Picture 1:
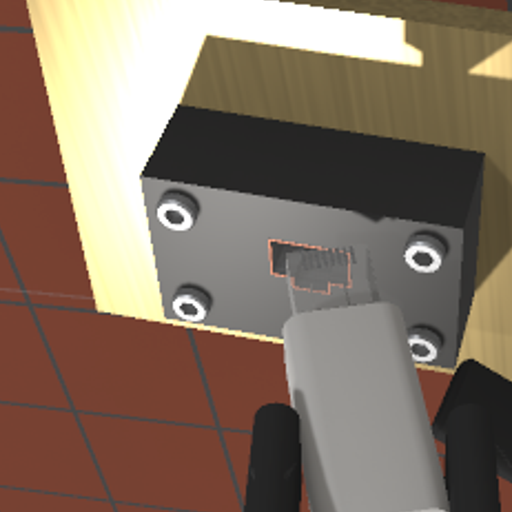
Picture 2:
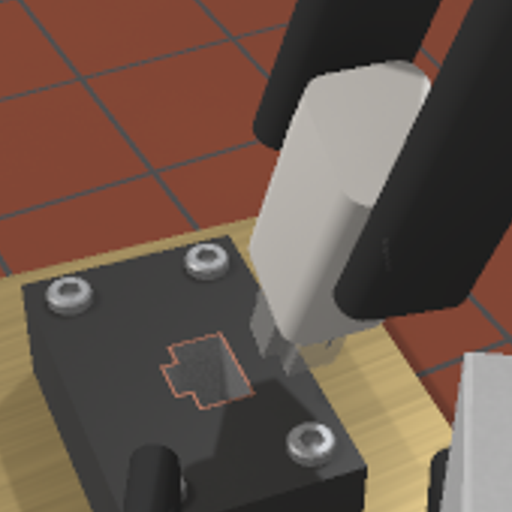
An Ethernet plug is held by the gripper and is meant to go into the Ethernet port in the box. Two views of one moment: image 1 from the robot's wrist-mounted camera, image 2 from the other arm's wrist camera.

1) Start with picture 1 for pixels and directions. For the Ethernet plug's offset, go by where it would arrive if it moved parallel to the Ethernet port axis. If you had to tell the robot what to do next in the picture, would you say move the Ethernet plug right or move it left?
I'd say move it left.
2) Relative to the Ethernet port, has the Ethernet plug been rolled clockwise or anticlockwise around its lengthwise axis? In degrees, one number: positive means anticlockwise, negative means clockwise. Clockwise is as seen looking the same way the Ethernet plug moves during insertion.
0.0
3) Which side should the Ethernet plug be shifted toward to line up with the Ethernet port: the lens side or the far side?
the far side
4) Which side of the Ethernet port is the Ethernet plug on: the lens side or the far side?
the lens side
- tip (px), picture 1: [326, 263]
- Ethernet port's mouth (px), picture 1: [309, 263]
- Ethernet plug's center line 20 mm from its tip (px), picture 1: [348, 367]
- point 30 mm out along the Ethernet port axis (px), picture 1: [253, 413]
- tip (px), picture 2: [294, 331]
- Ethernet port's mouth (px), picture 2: [211, 370]
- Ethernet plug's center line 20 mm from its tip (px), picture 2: [326, 261]
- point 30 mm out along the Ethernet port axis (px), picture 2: [207, 195]
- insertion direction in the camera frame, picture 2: [-0.06, 0.71, 0.70]
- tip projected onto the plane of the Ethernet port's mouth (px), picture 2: [292, 377]
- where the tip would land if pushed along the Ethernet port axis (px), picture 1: [341, 222]
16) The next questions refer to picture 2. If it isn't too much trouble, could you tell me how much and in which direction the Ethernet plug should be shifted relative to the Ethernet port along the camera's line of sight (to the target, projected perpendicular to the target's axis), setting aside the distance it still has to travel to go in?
1 mm away from the camera
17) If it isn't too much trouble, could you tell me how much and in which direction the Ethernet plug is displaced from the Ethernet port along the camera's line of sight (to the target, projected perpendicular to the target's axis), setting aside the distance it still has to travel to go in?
1 mm toward the camera
